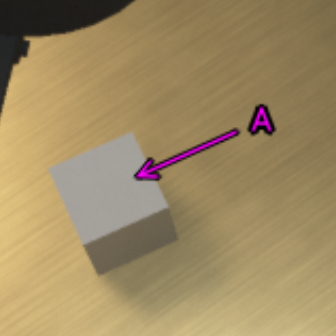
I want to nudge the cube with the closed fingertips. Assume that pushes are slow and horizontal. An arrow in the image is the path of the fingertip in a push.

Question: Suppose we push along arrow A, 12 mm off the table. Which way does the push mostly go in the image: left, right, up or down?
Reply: left

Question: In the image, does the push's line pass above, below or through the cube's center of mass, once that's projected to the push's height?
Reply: Above it

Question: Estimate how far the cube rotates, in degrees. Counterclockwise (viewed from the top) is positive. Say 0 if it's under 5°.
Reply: 12
